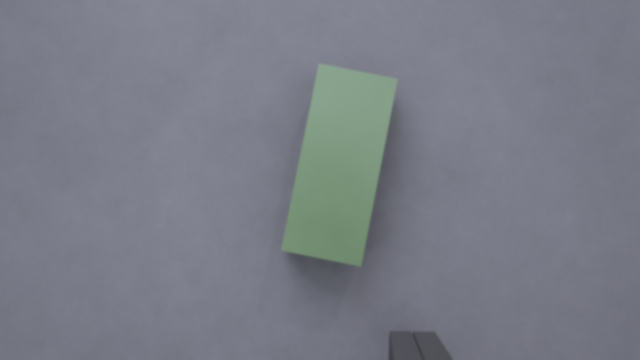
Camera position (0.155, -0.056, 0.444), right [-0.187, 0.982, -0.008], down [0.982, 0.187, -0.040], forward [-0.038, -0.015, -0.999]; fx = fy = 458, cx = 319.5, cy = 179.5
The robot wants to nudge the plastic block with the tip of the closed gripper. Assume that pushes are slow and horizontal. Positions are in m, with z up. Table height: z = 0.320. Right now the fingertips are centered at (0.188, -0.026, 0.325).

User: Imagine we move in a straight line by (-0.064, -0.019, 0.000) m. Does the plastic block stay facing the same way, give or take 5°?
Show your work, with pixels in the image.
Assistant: The push goes from (411, 347) to (382, 92).
In the image, it goes mostly up.
The center of mass is at (339, 165).
The push's line passes right of the center of mass.
Pushing up, right of the center of mass, turns it counterclockwise.
Answer: No
